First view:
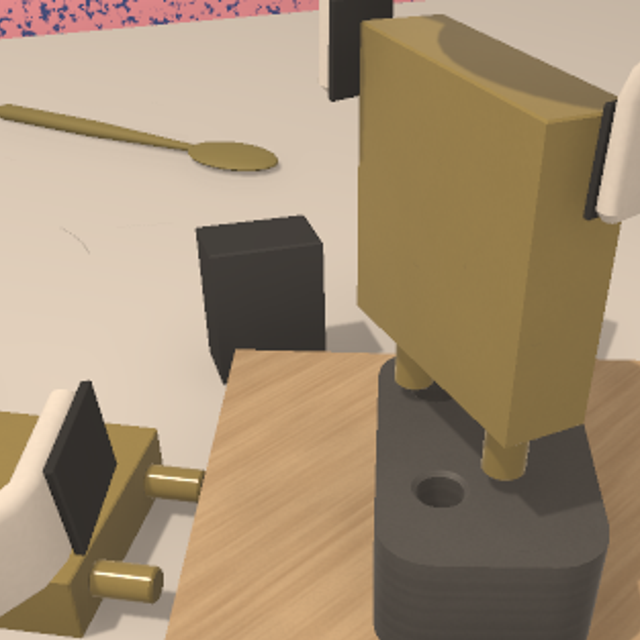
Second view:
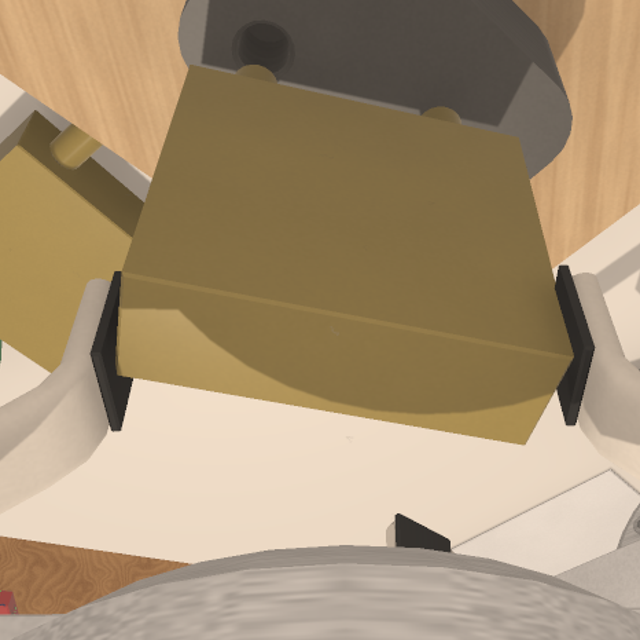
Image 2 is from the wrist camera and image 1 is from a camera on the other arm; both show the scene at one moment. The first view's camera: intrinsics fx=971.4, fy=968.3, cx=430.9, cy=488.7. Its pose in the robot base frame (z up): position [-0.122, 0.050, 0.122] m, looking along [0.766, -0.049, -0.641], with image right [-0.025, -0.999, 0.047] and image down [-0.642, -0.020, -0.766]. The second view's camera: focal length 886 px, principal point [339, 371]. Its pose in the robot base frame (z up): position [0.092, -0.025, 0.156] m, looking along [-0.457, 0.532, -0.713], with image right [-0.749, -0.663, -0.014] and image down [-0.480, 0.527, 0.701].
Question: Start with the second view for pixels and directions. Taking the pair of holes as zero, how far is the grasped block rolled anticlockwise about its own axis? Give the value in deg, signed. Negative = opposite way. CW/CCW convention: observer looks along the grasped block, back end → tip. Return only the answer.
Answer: 29
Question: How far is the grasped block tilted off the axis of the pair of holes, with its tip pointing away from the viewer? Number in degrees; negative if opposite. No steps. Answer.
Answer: 1
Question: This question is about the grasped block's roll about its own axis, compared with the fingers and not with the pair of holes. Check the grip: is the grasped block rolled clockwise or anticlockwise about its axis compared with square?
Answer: Clockwise
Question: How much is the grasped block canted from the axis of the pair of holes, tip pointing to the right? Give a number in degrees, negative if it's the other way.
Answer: 0
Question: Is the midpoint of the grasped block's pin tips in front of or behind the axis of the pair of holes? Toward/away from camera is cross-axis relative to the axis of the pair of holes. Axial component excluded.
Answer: In front
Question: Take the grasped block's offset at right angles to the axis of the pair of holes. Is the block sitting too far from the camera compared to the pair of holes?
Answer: No
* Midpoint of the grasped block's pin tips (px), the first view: [456, 422]
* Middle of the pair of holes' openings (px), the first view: [437, 434]
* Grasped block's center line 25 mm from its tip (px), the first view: [465, 314]
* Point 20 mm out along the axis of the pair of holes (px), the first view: [443, 351]
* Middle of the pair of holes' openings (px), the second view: [335, 111]
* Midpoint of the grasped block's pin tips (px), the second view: [348, 106]
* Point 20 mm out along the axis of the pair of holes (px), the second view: [333, 167]
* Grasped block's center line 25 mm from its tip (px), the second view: [346, 177]
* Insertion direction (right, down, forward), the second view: [0.01, -0.70, 0.71]
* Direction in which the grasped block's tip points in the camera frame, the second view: [0.02, -0.69, 0.73]
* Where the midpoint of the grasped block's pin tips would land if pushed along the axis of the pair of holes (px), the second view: [348, 97]
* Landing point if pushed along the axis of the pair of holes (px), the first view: [455, 434]
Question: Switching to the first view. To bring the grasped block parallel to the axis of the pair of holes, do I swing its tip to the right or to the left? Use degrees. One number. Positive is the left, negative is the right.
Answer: 0
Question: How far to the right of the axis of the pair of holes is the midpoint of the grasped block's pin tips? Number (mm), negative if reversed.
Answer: 3.6
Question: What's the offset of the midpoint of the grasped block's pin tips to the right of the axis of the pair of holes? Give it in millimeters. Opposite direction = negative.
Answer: 3.6
